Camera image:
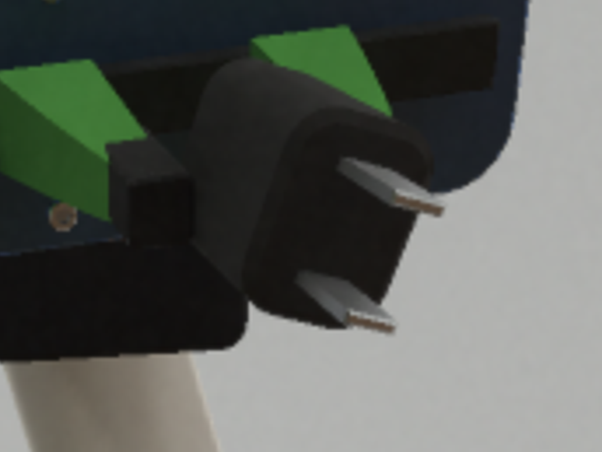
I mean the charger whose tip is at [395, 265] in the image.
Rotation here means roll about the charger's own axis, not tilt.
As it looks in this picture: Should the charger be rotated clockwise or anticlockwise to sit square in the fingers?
anticlockwise
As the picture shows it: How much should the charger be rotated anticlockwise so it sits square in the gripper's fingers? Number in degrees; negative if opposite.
21
